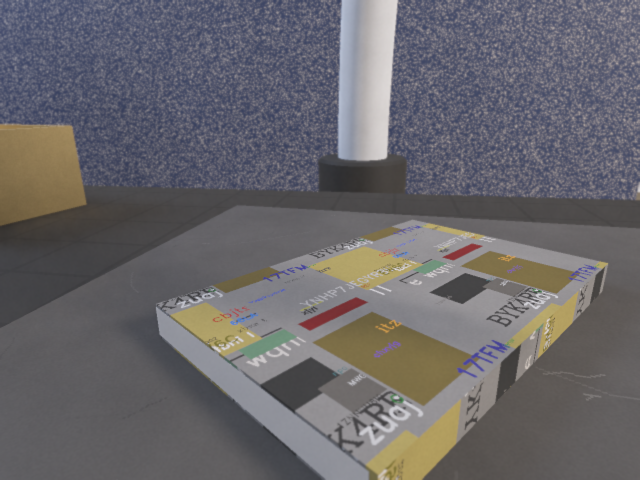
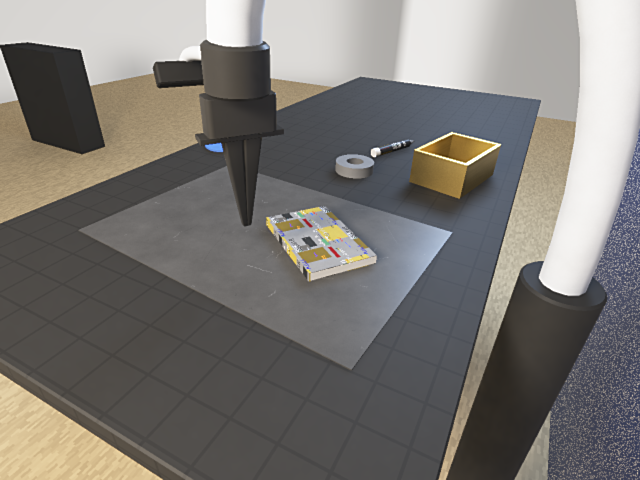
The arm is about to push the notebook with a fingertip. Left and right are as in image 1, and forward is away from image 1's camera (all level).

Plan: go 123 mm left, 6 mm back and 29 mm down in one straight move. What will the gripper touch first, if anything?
Nothing
